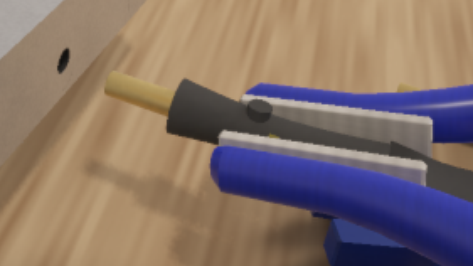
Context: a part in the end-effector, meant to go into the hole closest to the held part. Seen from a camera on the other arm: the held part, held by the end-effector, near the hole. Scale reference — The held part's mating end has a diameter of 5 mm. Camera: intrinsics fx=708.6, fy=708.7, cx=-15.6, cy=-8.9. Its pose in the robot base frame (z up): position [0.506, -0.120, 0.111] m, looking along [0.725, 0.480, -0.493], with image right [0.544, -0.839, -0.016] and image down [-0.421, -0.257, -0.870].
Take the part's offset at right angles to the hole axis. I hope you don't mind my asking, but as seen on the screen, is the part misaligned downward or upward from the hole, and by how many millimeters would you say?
Downward, 1.2 mm
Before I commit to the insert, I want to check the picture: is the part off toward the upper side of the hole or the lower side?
It's off toward the lower side in the picture.
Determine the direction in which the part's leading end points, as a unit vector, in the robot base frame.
[0.00, 1.00, 0.00]
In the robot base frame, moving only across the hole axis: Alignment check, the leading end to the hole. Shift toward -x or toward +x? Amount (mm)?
1.9 mm +x
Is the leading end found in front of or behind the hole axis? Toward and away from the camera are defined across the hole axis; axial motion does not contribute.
in front
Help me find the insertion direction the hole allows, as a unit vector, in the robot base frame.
[0.00, 1.00, 0.00]
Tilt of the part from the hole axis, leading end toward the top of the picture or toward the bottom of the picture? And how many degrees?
0°
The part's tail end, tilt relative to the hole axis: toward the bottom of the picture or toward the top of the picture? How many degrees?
0°
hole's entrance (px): [63, 60]
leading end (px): [109, 82]
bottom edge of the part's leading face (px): [105, 95]
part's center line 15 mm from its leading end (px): [185, 108]
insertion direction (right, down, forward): [-0.84, -0.26, 0.48]
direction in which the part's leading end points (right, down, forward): [-0.84, -0.25, 0.48]
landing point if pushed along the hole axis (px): [59, 65]
